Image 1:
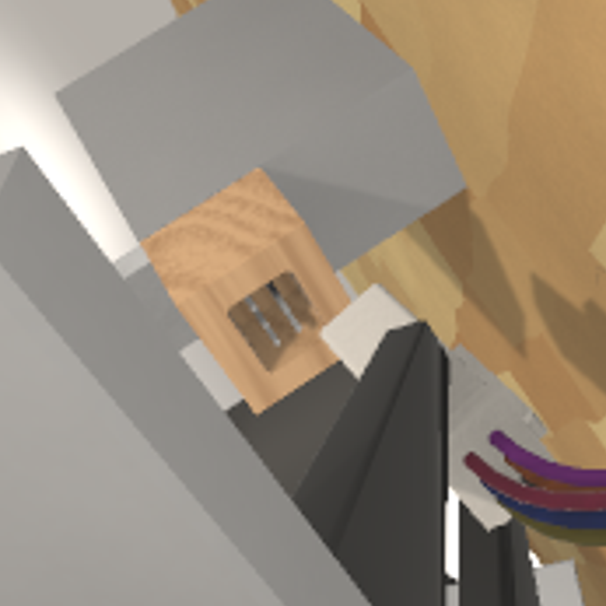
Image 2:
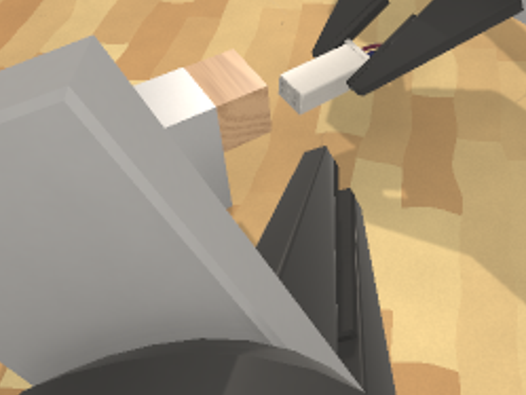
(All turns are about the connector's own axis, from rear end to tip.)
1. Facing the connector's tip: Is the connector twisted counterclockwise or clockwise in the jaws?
Clockwise

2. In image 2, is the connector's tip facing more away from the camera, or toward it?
Toward

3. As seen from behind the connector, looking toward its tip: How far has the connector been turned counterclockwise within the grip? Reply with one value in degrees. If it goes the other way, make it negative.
7
